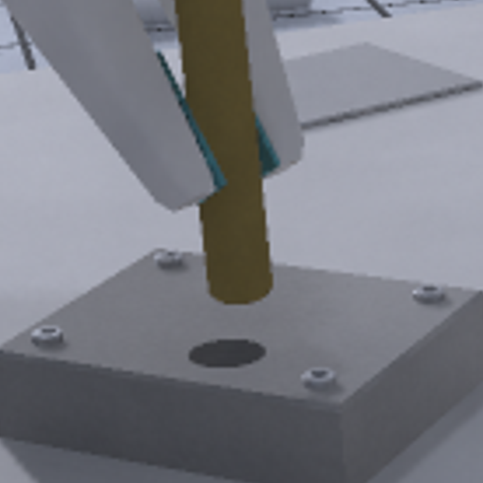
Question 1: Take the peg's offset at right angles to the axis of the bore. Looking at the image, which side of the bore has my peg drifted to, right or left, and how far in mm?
Right, 2.2 mm
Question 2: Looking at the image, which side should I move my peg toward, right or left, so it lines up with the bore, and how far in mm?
Left, 2.2 mm
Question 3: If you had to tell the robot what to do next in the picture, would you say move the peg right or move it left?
I'd say move it left.
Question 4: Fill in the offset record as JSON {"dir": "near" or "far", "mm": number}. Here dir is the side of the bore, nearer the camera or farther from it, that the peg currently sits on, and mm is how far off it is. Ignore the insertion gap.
{"dir": "near", "mm": 2.4}
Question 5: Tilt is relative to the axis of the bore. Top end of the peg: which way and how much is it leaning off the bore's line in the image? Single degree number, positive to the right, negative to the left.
-2°
